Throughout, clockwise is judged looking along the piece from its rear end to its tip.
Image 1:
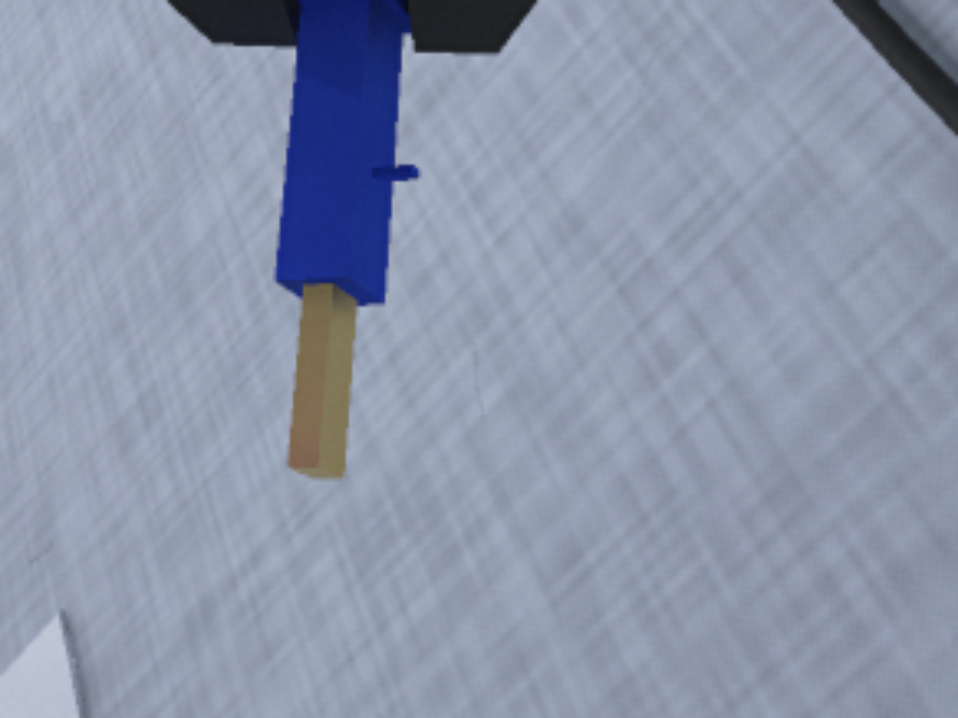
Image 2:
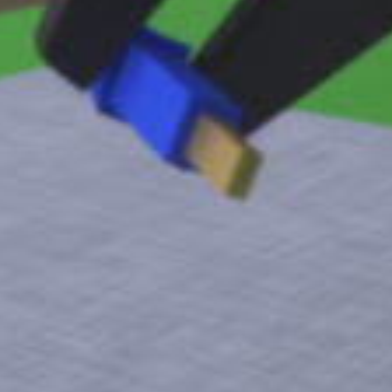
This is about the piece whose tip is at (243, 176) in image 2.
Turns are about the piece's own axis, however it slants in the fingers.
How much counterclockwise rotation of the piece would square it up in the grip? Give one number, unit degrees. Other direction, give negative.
18
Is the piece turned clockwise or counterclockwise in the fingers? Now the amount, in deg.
clockwise, 18 degrees
